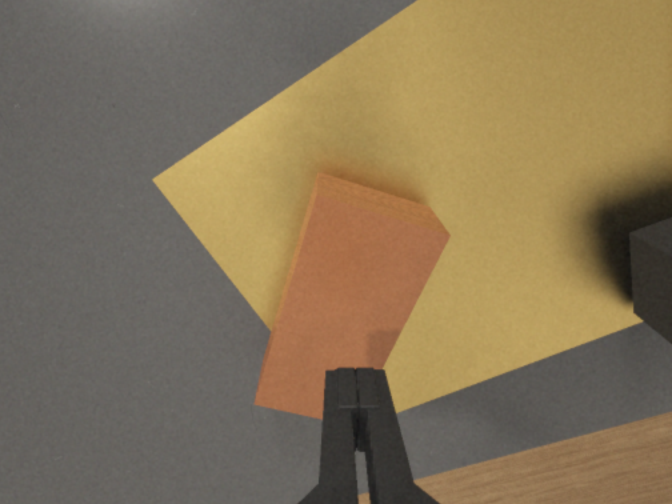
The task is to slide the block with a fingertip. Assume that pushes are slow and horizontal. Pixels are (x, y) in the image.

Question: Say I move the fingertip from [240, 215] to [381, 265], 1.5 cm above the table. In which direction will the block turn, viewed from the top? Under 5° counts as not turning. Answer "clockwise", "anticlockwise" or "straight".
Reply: clockwise

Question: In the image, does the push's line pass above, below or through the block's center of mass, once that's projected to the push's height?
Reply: Above it

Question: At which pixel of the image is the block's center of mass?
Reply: [337, 311]
